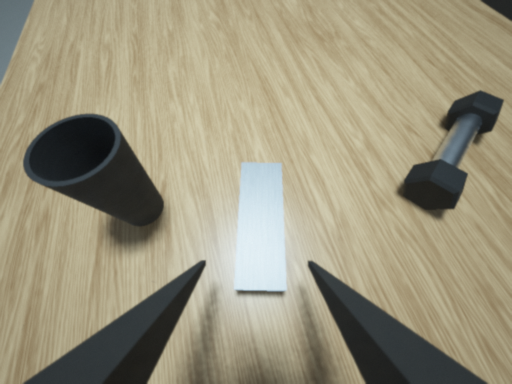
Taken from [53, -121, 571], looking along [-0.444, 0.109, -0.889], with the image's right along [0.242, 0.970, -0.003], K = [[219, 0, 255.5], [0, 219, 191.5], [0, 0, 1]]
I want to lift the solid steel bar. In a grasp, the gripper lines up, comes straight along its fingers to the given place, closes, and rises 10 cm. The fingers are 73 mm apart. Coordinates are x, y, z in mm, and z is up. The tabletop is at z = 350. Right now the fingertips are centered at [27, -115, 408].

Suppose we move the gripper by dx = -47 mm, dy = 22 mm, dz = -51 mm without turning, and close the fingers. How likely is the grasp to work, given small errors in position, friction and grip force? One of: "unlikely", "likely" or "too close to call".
likely

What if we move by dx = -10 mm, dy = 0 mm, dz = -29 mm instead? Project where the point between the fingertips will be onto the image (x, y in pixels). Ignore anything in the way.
[253, 257]

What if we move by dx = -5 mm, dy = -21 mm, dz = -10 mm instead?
[228, 265]

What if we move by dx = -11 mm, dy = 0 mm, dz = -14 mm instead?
[253, 251]

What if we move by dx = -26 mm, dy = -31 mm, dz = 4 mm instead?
[208, 236]

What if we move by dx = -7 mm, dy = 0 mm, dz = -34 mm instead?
[254, 261]

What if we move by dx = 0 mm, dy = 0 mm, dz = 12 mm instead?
[256, 259]

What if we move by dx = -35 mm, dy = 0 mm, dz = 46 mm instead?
[242, 191]
